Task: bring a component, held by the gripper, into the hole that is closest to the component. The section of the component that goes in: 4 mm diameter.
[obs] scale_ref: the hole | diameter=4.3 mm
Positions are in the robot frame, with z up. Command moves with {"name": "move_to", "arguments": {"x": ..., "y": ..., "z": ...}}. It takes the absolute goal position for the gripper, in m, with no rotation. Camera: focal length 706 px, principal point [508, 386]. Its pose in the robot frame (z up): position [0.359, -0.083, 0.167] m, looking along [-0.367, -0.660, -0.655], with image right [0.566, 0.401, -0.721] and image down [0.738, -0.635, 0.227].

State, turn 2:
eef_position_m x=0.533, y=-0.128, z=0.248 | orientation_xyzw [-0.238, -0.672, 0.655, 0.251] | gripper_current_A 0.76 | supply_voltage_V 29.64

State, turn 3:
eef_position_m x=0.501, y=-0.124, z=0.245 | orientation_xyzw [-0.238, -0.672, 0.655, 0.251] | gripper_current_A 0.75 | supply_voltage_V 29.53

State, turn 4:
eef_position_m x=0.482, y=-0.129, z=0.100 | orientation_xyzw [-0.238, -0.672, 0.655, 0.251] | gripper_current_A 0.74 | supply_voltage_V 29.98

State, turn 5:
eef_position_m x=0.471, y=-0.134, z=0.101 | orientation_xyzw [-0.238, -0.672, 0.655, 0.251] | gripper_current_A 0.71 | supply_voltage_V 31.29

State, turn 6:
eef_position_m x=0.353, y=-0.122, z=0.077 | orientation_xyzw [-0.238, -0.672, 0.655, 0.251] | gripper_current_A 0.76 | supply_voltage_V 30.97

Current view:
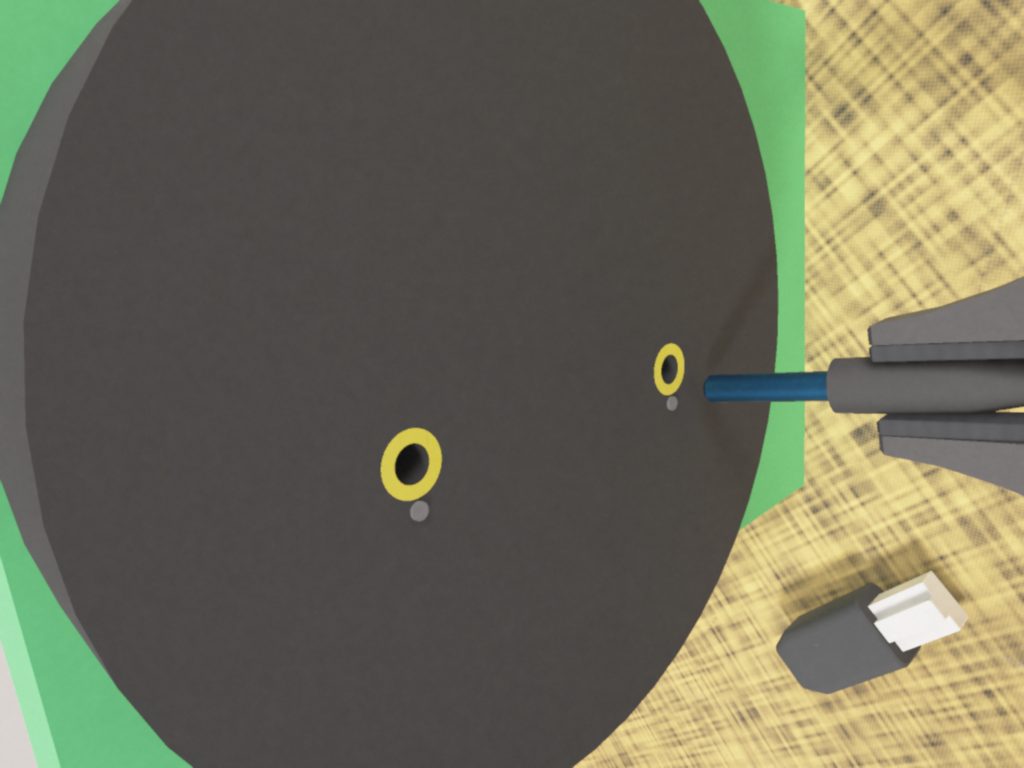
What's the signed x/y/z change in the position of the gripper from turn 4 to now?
x=-0.129, y=0.007, z=-0.023
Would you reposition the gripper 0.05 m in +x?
{"name": "move_to", "arguments": {"x": 0.403, "y": -0.122, "z": 0.077}}
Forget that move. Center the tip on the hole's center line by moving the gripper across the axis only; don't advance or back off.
{"name": "move_to", "arguments": {"x": 0.350, "y": -0.119, "z": 0.084}}
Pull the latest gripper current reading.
0.76 A
